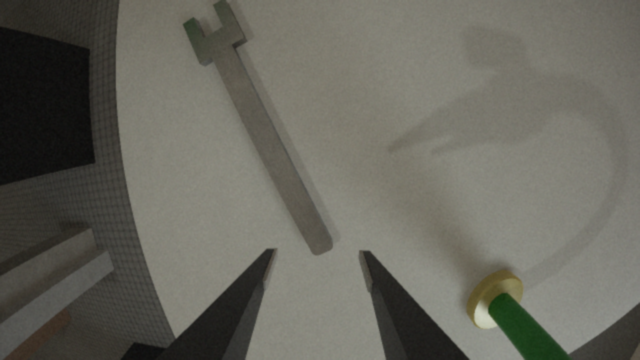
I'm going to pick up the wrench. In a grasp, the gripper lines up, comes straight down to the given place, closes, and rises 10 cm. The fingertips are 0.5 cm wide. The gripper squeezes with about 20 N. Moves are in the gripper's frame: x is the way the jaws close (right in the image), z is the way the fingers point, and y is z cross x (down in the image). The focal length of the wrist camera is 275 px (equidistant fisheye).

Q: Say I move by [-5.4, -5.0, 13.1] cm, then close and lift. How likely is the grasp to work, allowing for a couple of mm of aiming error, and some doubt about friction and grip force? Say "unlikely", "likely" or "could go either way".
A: unlikely

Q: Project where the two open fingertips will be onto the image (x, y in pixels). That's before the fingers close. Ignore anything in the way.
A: [243, 142] and [286, 143]

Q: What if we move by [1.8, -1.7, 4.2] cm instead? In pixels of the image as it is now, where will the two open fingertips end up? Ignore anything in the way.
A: [314, 201] and [379, 202]

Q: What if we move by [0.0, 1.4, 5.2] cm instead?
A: [289, 239] and [348, 240]

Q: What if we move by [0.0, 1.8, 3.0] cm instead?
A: [285, 257] and [350, 259]

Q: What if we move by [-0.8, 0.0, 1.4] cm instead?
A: [267, 241] and [341, 243]

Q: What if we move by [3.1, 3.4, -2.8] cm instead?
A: [337, 339] and [419, 334]

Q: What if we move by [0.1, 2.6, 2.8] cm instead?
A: [286, 269] and [351, 271]

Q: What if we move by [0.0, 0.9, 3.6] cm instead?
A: [286, 241] and [350, 242]
